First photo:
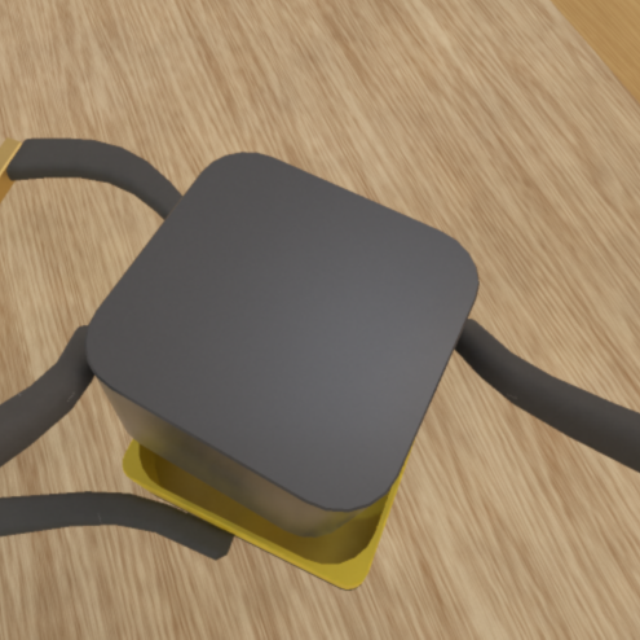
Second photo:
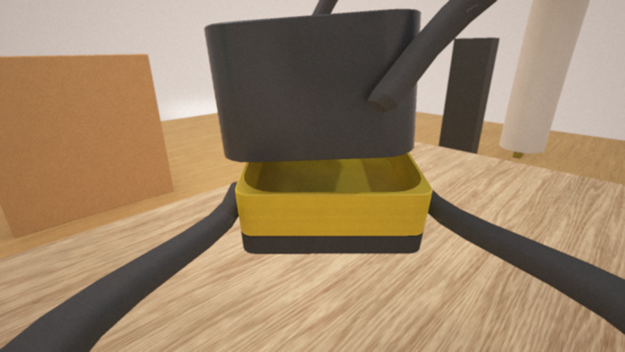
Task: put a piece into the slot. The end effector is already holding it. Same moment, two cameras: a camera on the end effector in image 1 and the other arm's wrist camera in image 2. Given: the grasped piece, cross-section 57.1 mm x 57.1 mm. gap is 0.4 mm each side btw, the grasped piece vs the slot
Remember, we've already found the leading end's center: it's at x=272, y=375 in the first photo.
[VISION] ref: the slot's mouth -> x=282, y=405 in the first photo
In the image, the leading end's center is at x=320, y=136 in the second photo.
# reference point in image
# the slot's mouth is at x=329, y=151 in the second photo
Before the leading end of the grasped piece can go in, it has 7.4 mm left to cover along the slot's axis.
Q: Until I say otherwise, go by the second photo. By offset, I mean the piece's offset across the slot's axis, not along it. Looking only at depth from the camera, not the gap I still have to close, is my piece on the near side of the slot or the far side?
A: It's on the near side.

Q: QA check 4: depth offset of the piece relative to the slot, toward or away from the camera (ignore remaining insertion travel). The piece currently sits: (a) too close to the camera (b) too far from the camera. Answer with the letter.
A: a

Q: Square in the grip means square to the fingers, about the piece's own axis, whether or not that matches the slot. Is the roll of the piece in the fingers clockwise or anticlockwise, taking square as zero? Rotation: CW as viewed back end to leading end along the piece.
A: clockwise

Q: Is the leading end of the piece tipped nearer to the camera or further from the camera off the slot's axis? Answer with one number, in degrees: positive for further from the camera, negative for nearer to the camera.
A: -9

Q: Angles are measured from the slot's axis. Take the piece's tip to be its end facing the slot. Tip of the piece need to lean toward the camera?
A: No

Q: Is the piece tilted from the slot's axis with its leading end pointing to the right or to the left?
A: right

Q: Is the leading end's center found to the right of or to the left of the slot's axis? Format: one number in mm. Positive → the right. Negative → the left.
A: -3.5

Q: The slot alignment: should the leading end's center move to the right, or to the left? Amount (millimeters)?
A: 3.5 mm right

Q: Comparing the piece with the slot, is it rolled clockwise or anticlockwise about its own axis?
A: clockwise
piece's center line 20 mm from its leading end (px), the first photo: x=279, y=340
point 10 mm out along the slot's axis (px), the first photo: x=278, y=390
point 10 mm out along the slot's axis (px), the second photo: x=330, y=126
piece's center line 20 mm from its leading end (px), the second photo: x=317, y=78
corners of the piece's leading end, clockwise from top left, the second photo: x=213, y=164, x=260, y=124, x=389, y=118, x=422, y=156
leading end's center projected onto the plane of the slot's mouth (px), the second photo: x=320, y=155
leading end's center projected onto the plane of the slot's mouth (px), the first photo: x=275, y=386
